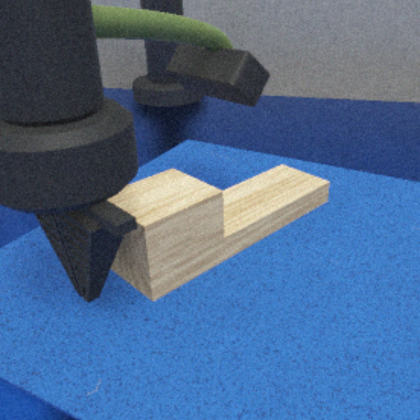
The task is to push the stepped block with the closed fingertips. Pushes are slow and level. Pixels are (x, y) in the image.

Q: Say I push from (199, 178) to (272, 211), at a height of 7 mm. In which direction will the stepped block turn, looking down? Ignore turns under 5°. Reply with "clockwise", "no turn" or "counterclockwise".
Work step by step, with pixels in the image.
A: In the image, it goes mostly right.
The center of mass is at (206, 219). Projected to the push's height, it's at (206, 232).
The push's line passes above the center of mass.
Pushing right, above the center of mass, turns it clockwise.
Answer: clockwise
